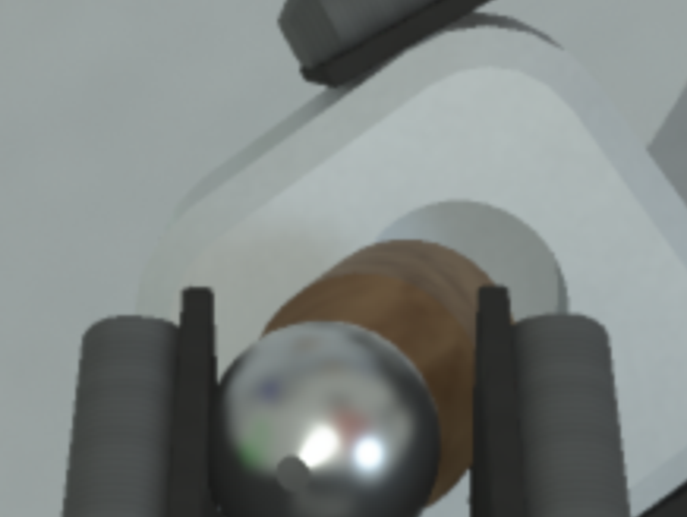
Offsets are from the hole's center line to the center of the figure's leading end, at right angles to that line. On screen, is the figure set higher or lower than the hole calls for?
lower
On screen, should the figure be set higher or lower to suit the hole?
higher
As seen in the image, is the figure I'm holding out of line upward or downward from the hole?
downward
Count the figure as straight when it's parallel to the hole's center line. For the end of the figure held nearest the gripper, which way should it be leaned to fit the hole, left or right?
right
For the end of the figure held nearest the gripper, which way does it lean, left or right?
left
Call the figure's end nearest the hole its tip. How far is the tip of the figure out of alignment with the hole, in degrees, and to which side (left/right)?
12 degrees, right
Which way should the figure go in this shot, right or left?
It should go right.
